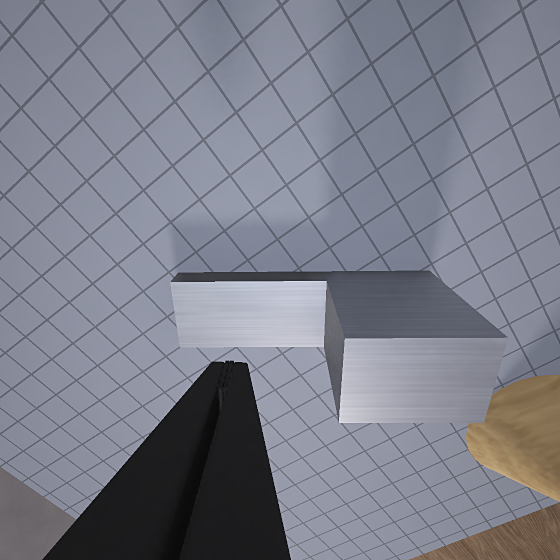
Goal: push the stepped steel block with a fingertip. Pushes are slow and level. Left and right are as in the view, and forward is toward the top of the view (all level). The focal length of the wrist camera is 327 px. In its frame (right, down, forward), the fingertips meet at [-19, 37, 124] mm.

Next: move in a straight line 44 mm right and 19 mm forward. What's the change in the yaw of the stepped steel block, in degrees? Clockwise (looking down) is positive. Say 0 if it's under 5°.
6

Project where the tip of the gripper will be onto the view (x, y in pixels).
[351, 335]

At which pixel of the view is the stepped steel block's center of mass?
[356, 328]

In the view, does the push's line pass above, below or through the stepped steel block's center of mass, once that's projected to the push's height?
Above it
